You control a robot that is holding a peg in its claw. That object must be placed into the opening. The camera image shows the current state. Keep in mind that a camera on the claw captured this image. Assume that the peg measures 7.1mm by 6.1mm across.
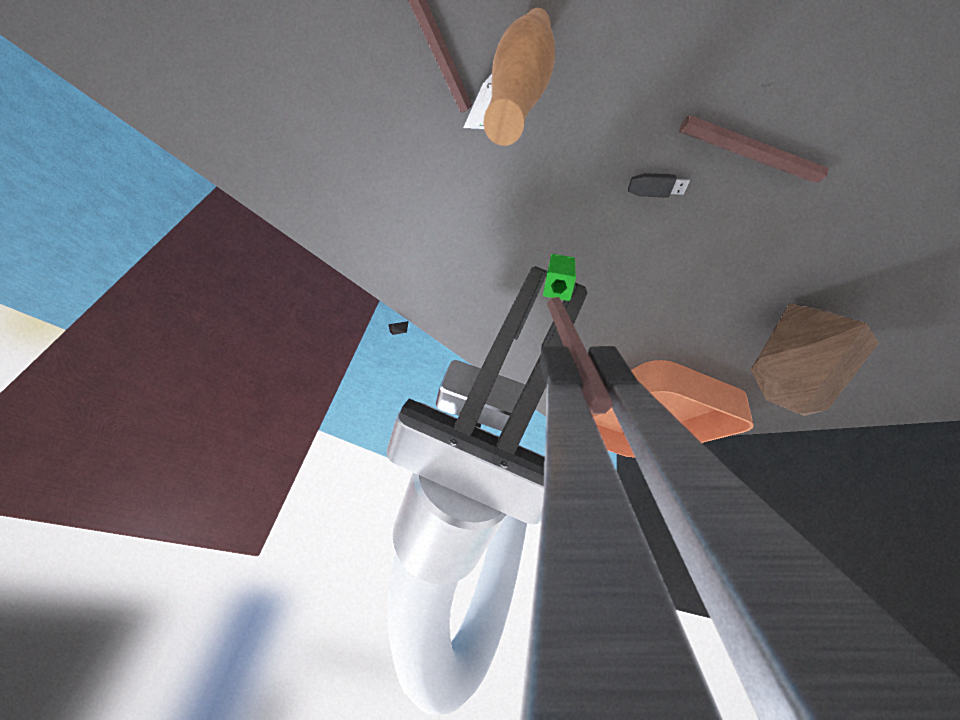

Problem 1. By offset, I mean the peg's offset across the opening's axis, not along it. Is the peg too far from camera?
Yes
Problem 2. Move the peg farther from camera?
No
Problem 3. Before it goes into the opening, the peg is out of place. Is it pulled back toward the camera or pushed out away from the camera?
Pushed out
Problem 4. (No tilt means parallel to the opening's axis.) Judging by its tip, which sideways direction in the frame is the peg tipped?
Left
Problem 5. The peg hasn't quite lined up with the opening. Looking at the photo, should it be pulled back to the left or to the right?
It should be pulled back to the right.
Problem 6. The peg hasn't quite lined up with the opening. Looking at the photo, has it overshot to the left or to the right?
It has overshot to the left.
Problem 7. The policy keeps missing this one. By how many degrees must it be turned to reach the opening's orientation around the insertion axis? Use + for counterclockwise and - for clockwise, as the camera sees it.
-6°
